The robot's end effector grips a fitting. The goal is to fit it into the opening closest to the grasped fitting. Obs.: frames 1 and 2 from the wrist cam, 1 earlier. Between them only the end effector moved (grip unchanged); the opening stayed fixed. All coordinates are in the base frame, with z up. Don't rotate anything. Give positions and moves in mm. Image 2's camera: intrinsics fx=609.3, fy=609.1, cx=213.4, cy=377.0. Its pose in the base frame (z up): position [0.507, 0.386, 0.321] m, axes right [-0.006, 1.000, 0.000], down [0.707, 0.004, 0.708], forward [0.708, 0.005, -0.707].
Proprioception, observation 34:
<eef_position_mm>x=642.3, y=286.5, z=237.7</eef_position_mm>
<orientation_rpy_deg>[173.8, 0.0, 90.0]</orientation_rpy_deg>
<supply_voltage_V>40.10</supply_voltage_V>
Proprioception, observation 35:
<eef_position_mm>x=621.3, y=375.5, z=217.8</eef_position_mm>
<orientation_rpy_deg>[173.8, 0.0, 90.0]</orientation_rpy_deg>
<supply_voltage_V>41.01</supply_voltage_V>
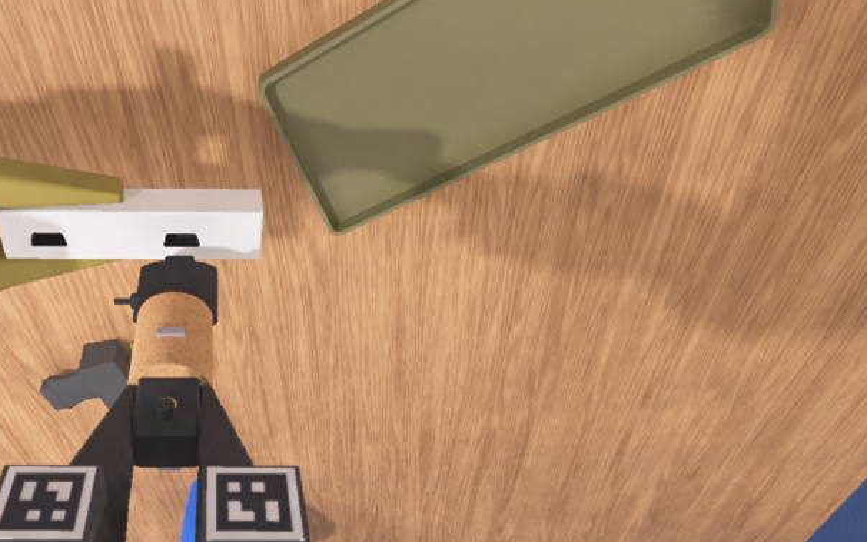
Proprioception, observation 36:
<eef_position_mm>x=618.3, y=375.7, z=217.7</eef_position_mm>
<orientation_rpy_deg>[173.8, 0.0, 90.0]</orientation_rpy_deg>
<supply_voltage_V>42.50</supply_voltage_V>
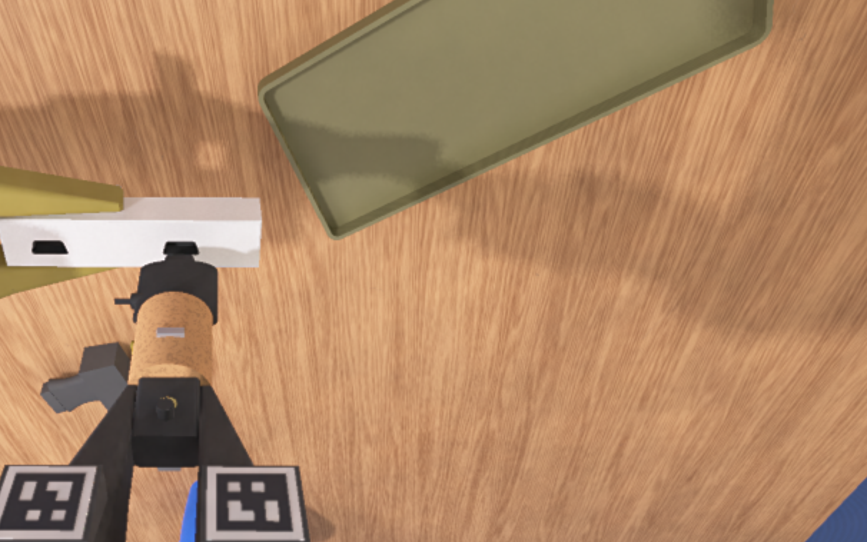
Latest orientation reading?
[173.8, 0.0, 90.0]

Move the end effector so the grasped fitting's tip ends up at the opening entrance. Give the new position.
x=618.5, y=375.8, z=210.4

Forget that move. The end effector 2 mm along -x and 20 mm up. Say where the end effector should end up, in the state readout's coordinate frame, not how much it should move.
x=616.3, y=375.7, z=237.7
